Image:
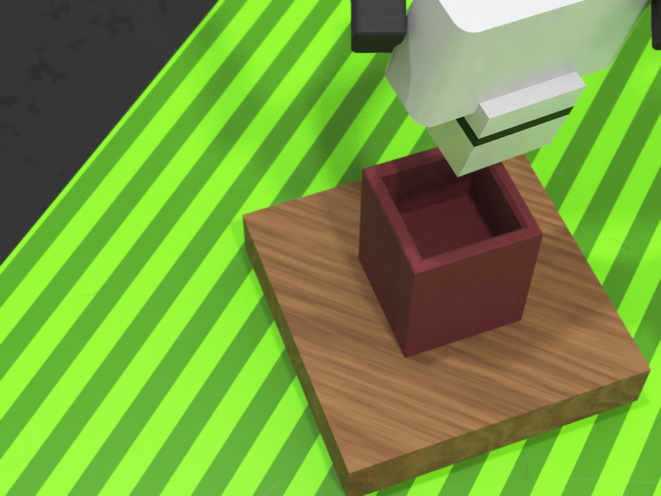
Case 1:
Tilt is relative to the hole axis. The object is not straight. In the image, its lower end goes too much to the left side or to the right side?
left

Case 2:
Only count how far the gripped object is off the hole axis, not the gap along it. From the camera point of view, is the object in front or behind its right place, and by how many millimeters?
Behind, 5 mm

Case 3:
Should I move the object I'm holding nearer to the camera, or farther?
I should move it nearer.

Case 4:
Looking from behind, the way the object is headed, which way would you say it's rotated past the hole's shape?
Counterclockwise.

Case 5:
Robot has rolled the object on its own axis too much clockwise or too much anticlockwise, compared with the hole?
anticlockwise

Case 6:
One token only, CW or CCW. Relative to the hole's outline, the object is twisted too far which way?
CCW

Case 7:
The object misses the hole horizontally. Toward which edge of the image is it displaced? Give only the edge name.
right

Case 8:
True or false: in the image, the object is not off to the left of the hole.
True
